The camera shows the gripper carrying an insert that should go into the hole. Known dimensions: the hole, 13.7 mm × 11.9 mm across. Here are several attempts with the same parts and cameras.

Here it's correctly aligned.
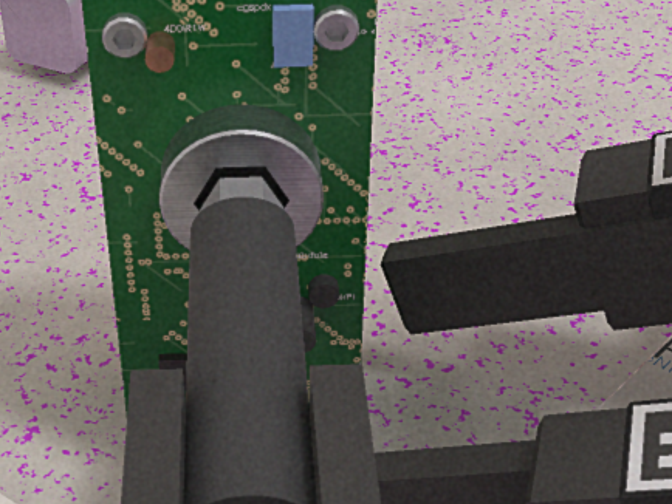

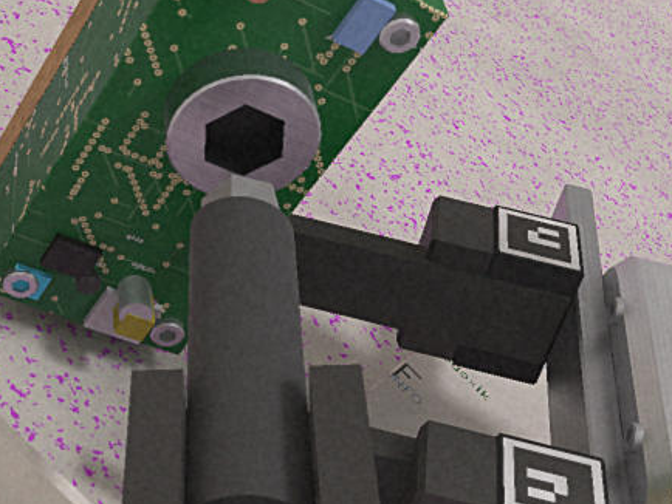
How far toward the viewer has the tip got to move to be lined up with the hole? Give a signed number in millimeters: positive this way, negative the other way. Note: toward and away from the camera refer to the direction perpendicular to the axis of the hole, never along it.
-0.7
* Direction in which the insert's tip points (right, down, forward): [0.01, -0.63, 0.78]

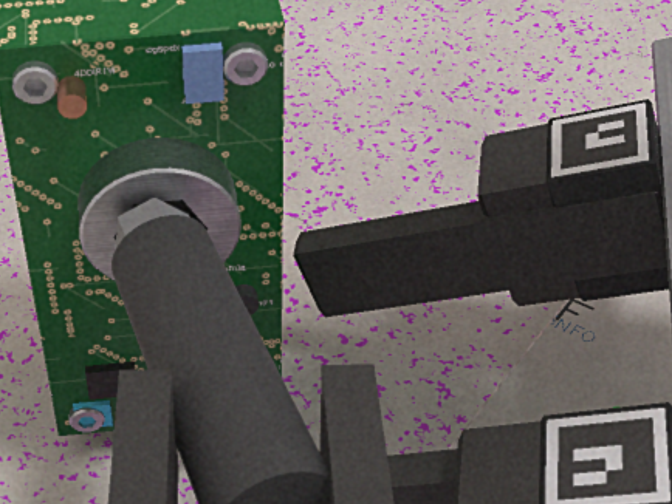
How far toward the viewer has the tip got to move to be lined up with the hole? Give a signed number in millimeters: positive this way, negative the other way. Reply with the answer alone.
-2.0
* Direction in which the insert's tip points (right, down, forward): [-0.25, -0.54, 0.81]

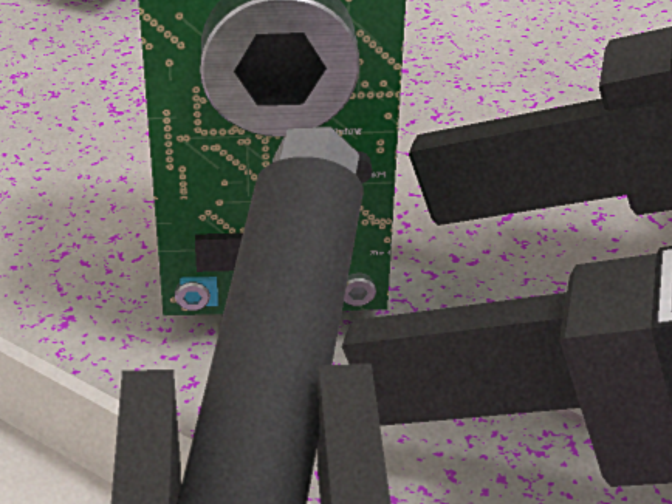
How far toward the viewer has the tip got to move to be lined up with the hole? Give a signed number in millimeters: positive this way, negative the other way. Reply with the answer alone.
2.0
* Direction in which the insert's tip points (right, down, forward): [0.20, -0.78, 0.58]

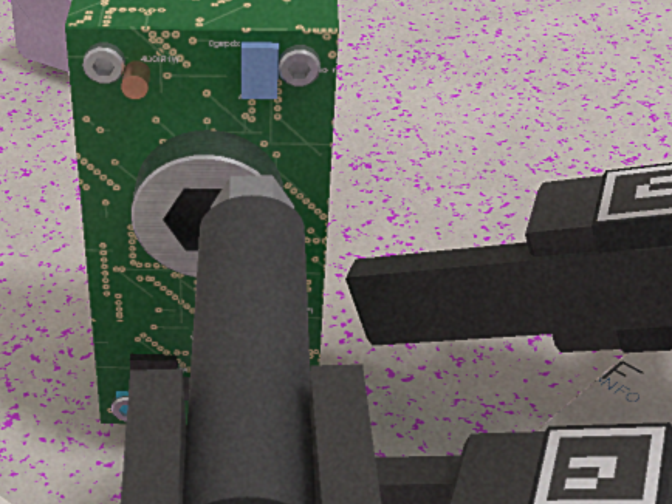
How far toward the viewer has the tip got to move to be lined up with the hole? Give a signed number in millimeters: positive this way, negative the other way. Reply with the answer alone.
-11.3
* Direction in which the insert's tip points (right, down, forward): [0.04, -0.63, 0.77]

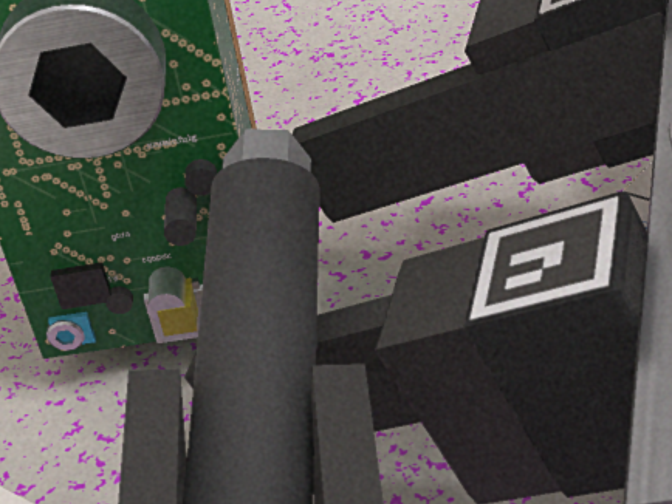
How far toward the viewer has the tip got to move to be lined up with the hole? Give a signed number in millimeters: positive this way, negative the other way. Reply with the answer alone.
7.3
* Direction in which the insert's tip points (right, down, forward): [0.07, -0.78, 0.62]

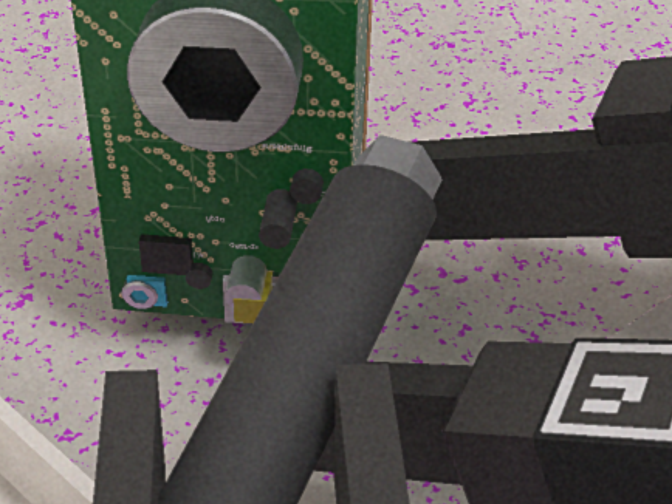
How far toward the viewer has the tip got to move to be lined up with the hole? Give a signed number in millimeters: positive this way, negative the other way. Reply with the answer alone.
3.2
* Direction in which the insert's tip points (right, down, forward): [0.43, -0.74, 0.52]
